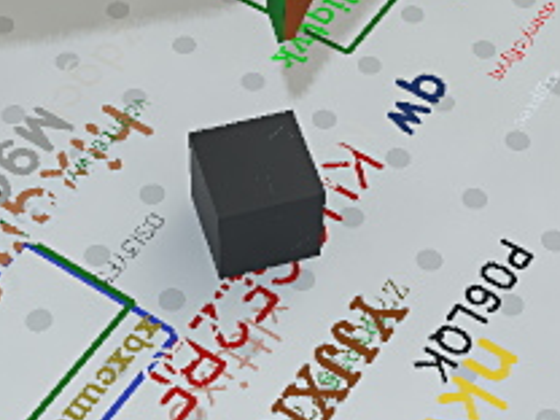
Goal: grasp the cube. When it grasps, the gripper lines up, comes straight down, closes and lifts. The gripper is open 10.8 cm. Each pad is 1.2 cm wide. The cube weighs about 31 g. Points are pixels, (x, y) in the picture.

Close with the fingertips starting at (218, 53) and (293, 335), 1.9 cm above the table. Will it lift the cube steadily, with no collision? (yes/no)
yes
